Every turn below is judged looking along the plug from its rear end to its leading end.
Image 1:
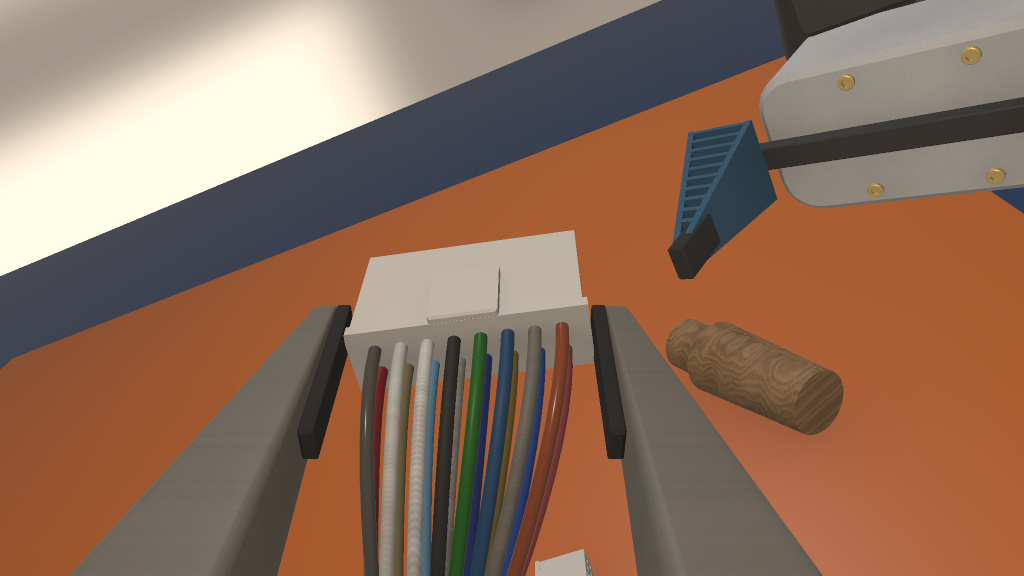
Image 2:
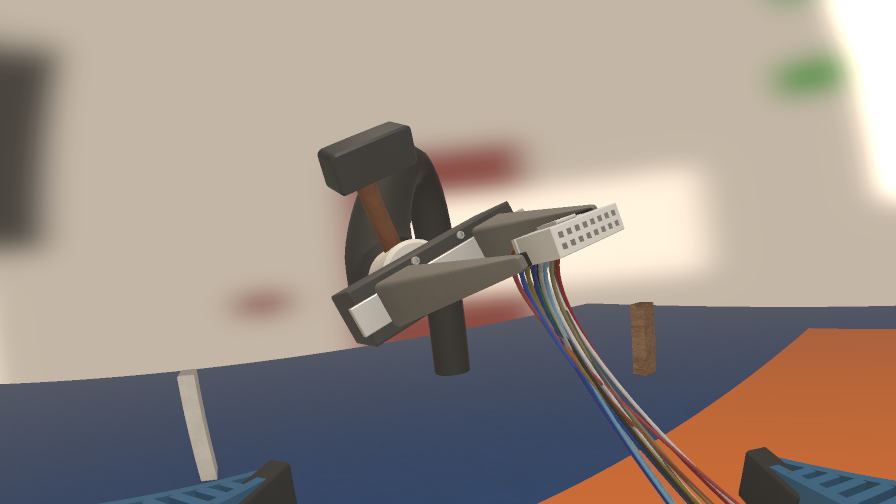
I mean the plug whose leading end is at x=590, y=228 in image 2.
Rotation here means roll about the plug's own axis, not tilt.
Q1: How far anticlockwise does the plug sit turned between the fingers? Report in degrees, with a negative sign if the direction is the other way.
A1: 9
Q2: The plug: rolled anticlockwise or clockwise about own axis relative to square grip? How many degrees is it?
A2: Anticlockwise, 9°
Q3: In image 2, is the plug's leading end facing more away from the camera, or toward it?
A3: Toward
